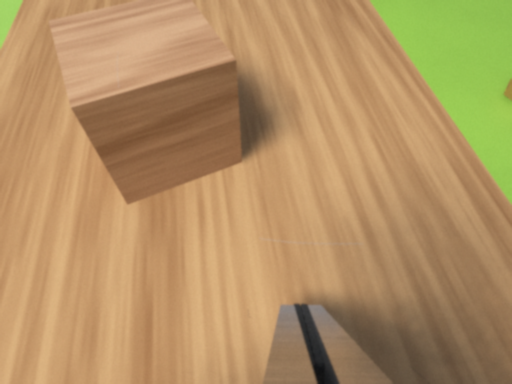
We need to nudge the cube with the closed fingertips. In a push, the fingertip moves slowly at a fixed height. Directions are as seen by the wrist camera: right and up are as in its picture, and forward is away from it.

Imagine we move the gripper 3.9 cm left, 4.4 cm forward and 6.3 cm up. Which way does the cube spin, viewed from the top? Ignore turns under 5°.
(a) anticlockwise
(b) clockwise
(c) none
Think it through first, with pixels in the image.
The push goes from (299, 315) to (198, 136).
In the image, it goes mostly up.
The center of mass is at (155, 98). Projected to the push's height, it's at (162, 122).
The push's line passes right of the center of mass.
Pushing up, right of the center of mass, turns it counterclockwise.
Answer: a

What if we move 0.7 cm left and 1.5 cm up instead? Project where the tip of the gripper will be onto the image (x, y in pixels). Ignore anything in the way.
(278, 267)

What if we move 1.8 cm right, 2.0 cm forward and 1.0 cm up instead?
(341, 268)

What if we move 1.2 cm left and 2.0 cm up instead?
(263, 252)
